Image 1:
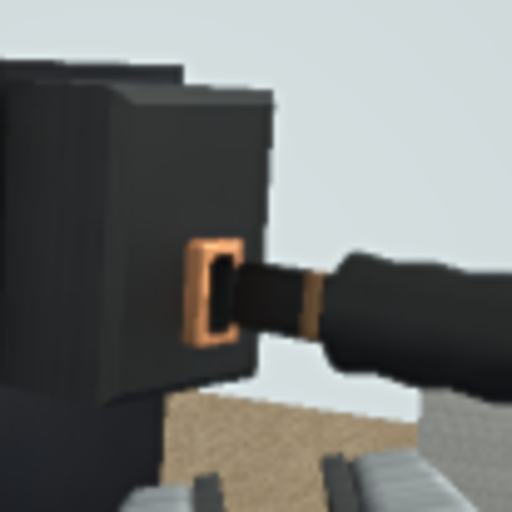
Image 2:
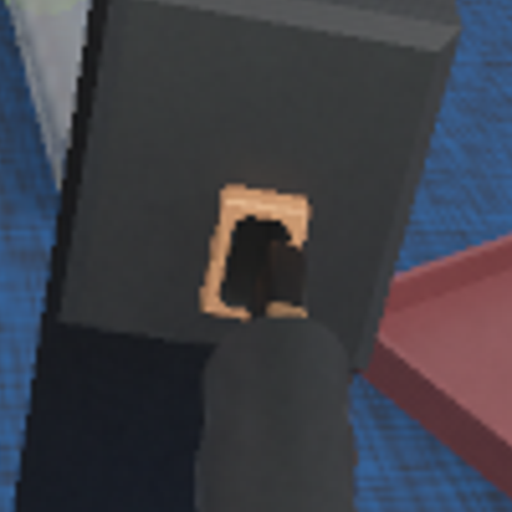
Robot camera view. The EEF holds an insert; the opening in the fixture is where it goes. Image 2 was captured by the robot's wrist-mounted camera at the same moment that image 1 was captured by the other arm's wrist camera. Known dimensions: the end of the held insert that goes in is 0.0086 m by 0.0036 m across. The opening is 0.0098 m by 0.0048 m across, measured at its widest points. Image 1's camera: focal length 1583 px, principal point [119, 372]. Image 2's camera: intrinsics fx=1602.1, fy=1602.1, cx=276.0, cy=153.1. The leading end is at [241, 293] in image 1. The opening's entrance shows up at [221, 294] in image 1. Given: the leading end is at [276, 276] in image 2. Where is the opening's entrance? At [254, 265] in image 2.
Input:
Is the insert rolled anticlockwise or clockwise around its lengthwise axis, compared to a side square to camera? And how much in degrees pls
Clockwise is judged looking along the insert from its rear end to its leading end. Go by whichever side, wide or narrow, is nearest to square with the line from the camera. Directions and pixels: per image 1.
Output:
Can't tell exactly from this view: somewhere between 4.0 degrees clockwise and 24.0 degrees anticlockwise. A closer look or another angle would help.
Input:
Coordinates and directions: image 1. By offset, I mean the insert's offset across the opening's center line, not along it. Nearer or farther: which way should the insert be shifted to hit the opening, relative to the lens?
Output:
Nearer
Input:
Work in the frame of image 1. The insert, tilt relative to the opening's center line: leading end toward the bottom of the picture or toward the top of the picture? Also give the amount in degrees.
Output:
0.0 degrees
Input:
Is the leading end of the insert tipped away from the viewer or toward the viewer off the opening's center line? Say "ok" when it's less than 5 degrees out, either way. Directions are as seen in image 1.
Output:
ok
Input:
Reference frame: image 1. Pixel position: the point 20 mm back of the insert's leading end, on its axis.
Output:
[374, 316]
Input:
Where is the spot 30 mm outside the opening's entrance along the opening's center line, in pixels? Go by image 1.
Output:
[427, 330]
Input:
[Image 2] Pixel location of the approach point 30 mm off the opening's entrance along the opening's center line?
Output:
[249, 477]
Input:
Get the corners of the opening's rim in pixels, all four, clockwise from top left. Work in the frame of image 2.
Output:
[238, 216], [289, 225], [269, 311], [219, 303]
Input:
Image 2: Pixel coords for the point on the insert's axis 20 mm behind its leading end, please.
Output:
[276, 411]
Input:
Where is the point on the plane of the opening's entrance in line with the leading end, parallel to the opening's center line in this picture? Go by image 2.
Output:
[276, 267]
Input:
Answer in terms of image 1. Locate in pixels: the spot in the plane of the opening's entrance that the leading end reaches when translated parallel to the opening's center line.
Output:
[231, 292]
